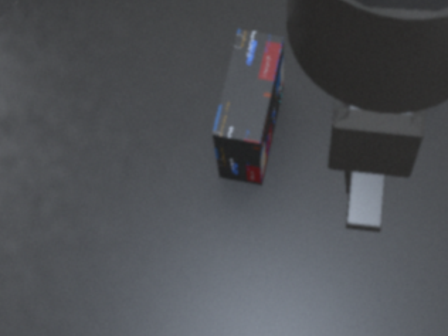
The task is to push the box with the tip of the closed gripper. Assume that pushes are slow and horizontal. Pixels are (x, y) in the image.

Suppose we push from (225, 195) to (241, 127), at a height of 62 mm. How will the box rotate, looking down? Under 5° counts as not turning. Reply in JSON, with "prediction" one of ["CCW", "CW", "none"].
{"prediction": "none"}
